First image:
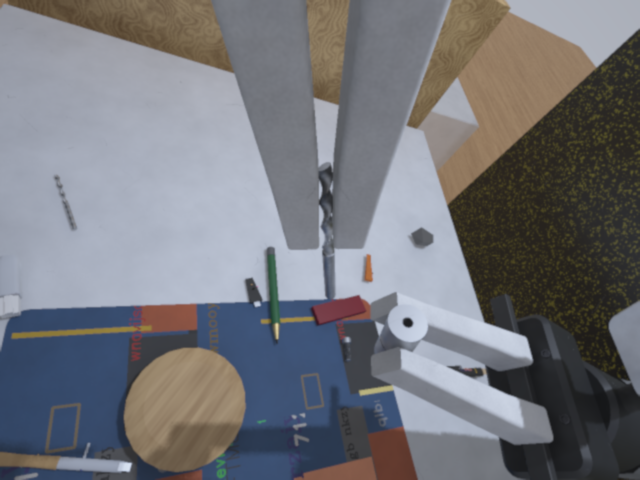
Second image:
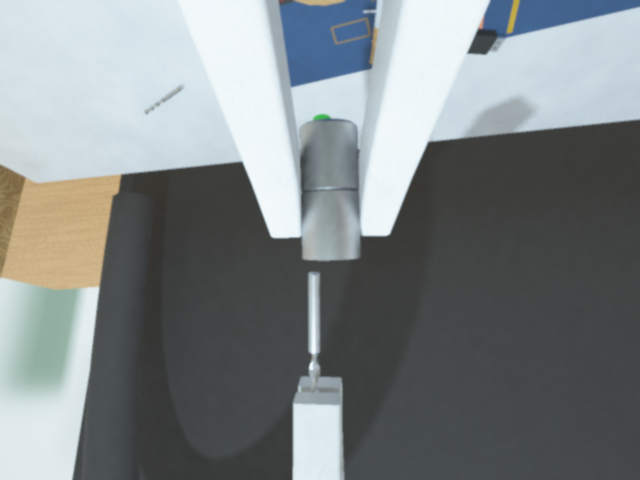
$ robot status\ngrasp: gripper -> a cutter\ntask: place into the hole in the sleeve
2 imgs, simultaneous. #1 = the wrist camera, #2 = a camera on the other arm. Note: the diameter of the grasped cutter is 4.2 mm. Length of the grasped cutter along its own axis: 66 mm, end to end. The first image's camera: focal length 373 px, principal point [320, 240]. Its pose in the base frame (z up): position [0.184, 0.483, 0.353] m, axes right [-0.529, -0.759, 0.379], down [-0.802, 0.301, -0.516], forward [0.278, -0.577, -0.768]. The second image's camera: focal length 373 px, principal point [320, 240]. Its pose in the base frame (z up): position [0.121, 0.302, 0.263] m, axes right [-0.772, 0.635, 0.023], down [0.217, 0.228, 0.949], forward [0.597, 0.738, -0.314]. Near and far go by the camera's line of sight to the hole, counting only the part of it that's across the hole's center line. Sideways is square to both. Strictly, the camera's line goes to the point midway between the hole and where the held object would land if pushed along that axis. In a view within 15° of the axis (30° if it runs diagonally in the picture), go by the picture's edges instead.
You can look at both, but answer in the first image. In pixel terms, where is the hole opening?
[407, 322]
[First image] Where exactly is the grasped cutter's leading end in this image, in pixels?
[330, 295]
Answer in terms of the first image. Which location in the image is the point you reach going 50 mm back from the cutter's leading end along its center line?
[326, 209]
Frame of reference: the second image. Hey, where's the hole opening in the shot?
[331, 257]
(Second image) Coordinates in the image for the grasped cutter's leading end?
[314, 272]
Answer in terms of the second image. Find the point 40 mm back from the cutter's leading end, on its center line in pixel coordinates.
[314, 378]
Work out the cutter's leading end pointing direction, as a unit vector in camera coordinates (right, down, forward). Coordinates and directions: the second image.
[0.00, -0.99, -0.12]
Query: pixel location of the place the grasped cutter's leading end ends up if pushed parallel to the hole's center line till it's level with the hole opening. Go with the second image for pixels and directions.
[313, 250]
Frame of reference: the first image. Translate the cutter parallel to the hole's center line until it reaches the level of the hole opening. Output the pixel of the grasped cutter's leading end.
[329, 303]
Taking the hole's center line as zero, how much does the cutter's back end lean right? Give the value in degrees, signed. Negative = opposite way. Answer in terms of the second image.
-1.5
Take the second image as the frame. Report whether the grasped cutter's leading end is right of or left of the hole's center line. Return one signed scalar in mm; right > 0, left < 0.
-5.5
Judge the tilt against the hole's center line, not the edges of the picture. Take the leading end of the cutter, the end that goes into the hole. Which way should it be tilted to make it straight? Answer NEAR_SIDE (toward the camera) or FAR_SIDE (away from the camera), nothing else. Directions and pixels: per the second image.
FAR_SIDE
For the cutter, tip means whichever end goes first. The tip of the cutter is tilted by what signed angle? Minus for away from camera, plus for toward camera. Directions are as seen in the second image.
+4.8°
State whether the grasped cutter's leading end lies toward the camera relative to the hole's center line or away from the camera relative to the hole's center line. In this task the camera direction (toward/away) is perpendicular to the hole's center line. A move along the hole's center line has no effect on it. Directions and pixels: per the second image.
away
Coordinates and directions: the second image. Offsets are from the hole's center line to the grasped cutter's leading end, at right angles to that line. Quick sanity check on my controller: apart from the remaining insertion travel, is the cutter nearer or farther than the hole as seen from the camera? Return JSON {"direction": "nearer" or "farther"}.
{"direction": "farther"}
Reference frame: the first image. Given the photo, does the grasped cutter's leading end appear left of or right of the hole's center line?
left
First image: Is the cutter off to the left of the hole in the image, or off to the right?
It's off to the left.
